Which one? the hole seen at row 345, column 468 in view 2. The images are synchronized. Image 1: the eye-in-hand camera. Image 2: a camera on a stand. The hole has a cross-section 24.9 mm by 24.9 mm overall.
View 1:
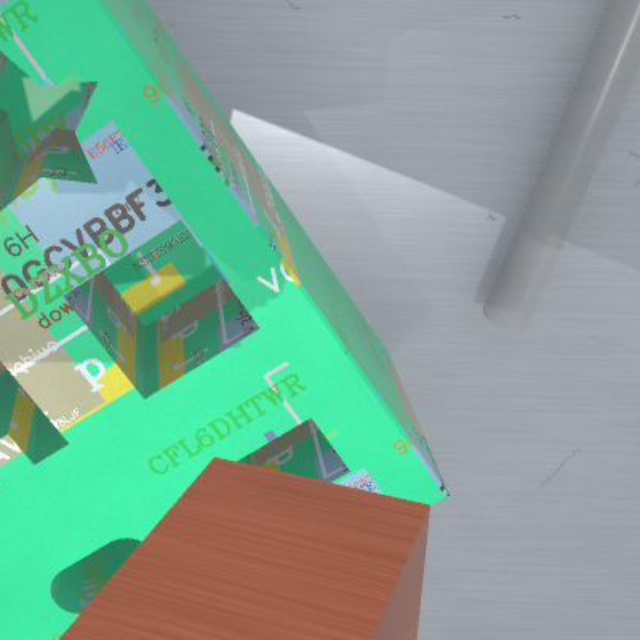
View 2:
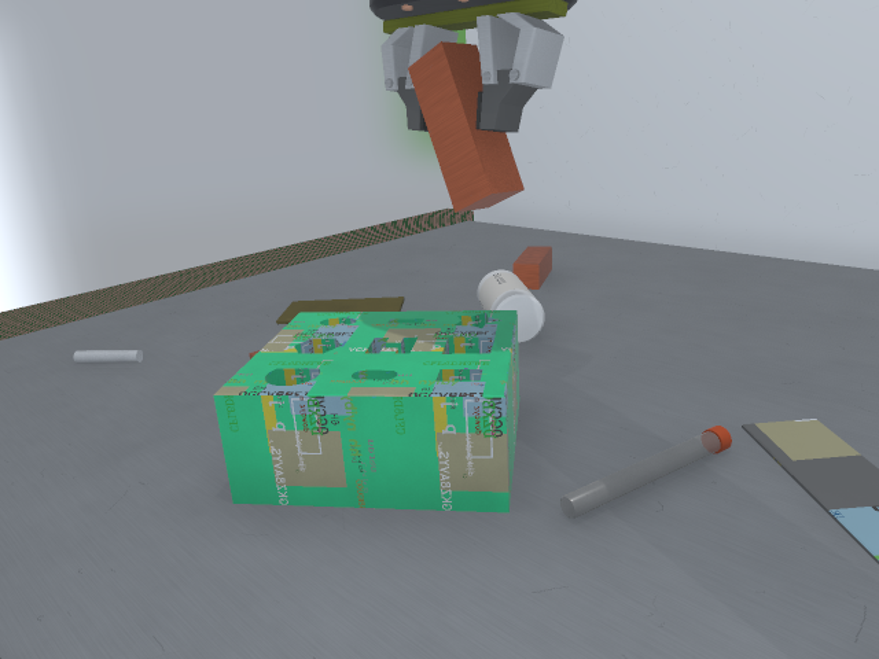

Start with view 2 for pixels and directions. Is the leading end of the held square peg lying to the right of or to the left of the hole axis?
right
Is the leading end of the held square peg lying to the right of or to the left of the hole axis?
right
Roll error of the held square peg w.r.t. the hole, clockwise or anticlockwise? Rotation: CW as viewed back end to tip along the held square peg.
clockwise
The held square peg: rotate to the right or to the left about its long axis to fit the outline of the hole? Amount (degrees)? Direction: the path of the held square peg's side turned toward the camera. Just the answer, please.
right, 35°
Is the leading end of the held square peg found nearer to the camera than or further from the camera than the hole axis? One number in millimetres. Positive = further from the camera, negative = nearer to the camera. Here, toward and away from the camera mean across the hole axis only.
-9
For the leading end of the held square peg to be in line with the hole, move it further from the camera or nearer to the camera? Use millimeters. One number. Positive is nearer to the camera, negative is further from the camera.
-9
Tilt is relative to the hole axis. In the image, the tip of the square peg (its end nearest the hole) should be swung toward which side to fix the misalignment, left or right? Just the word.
left
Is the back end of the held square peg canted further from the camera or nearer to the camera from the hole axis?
further
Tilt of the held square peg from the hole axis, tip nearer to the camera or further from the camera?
nearer
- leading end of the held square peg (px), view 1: (312, 576)
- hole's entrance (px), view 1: (162, 312)
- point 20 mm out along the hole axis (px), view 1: (163, 364)
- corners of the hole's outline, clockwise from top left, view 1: (62, 296), (180, 219), (260, 328), (144, 399)
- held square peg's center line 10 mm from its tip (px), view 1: (284, 625)
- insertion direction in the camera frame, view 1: [0.00, -0.37, 0.93]
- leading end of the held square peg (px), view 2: (489, 201)
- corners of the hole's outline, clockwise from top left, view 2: (448, 336), (494, 336), (490, 353), (441, 353)
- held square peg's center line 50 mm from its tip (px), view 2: (457, 102)
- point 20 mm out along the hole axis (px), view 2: (466, 308)
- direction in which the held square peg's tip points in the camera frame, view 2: [0.31, 0.95, -0.02]
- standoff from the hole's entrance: 76 mm
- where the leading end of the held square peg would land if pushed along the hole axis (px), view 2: (495, 350)
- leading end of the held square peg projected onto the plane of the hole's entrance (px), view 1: (255, 302)
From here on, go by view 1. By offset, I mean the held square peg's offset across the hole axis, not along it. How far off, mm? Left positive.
-16 mm
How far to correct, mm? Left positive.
16 mm
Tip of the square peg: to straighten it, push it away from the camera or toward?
Toward
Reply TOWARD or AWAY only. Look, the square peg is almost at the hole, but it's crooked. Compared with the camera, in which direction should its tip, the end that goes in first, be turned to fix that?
TOWARD
